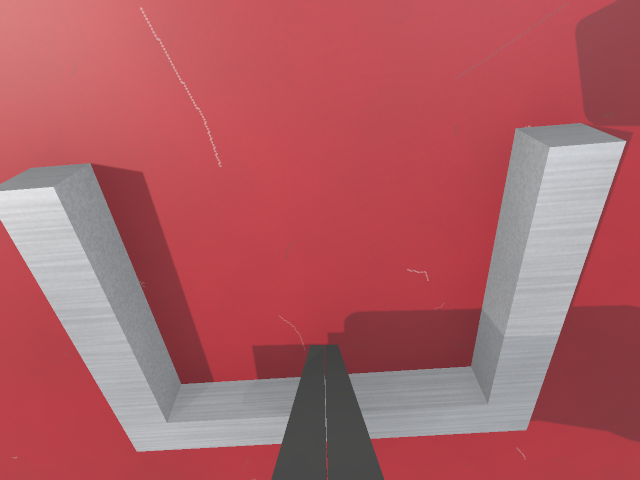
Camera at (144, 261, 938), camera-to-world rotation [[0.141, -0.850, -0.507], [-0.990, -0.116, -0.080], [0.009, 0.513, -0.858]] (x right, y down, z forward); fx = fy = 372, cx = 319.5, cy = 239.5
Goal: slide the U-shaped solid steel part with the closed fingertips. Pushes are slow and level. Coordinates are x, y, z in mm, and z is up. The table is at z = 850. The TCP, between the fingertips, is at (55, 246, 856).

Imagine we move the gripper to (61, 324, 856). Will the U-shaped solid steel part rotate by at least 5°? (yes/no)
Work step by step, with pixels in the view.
The push goes from (324, 353) to (58, 313).
In the view, it goes mostly left.
The center of mass is at (320, 353).
The push's line passes through the center of mass.
Pushing left, through the center of mass, slides it with almost no turn.
Answer: no
